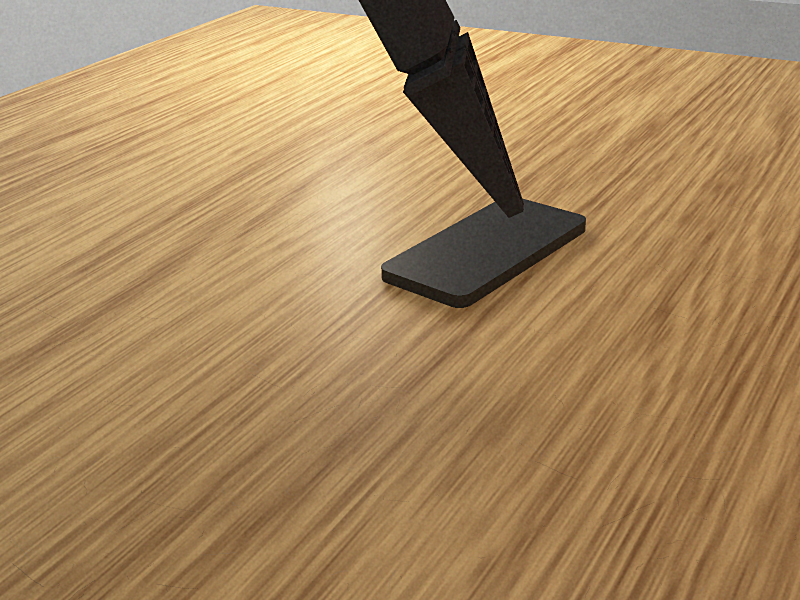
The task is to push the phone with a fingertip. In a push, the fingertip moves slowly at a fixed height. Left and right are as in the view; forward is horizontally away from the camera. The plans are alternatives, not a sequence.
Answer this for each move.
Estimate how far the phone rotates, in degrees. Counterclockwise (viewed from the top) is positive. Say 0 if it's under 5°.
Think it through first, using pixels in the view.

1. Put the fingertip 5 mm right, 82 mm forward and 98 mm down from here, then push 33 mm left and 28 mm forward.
Center of mass: (487, 247)
Path: (510, 293) to (460, 275)
Looking along the push, its line passes 50 mm left of the center of mass.
Pushing on the left turns it clockwise.
Answer: -19

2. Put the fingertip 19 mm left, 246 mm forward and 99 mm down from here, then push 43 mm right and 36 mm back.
Center of mass: (487, 247)
Path: (462, 201) to (519, 217)
Looking along the push, its line passes 59 mm left of the center of mass.
Pushing on the left turns it clockwise.
Answer: -16

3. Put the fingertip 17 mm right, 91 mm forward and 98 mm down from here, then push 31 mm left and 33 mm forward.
Center of mass: (487, 247)
Path: (525, 287) to (477, 267)
Looking along the push, its line passes 29 mm left of the center of mass.
Pushing on the left turns it clockwise.
Answer: -18

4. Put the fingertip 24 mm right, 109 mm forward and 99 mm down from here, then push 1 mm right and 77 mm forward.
Center of mass: (487, 247)
Path: (533, 276) to (523, 230)
Looking along the push, its line passes 30 mm right of the center of mass.
Pushing on the right turns it counterclockwise.
Answer: 24

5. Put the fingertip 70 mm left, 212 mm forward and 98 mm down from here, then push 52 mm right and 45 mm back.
Center of mass: (487, 247)
Path: (399, 219) to (469, 240)
The line of the push goes through the center of mass.
That leaves almost no lever to turn it.
Answer: 0

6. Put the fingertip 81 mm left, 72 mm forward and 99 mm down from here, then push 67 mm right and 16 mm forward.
Center of mass: (487, 247)
Path: (383, 305) to (481, 291)
Looking along the push, its line passes 64 mm right of the center of mass.
Pushing on the right turns it counterclockwise.
Answer: 16
